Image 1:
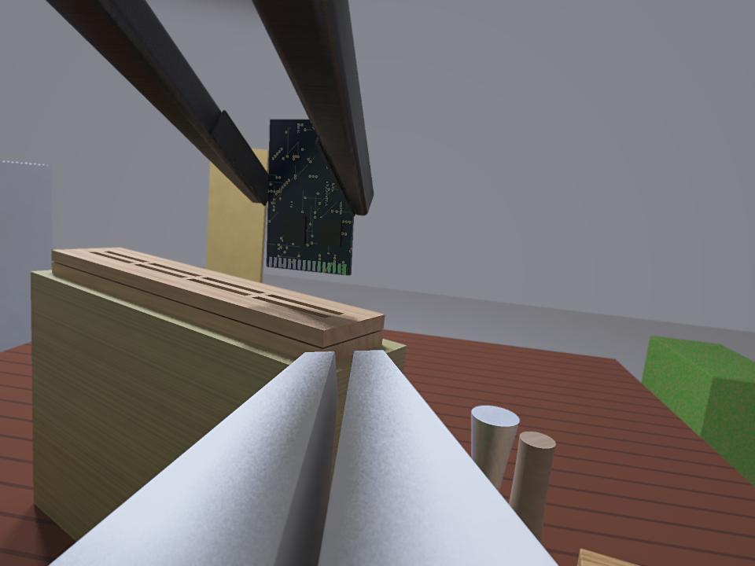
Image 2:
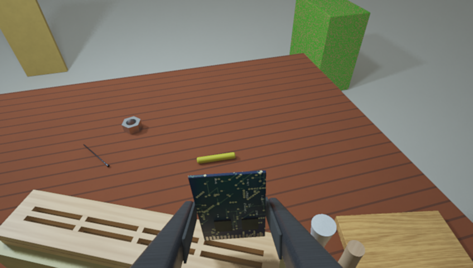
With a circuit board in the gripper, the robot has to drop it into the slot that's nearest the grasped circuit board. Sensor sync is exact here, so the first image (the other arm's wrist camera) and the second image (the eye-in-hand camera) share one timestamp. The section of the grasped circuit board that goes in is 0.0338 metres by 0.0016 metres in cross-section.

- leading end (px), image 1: (307, 271)
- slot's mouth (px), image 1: (303, 304)
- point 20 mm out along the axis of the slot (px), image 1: (307, 250)
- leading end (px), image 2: (234, 237)
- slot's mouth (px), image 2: (233, 247)
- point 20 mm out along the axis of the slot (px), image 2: (232, 229)
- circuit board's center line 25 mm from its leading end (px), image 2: (231, 211)
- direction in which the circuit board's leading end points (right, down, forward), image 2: [0.06, 0.75, 0.66]
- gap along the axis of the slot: 12.6 mm
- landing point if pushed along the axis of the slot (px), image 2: (235, 248)
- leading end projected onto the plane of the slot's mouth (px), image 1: (305, 304)

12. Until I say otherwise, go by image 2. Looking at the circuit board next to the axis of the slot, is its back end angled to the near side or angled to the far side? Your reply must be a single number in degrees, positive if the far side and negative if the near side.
0.3

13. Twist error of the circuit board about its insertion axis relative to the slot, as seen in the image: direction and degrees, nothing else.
counterclockwise 14.1°

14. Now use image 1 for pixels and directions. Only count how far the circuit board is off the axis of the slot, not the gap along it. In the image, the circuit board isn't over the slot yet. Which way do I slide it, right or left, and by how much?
Left, 0.7 mm

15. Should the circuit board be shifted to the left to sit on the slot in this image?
Yes
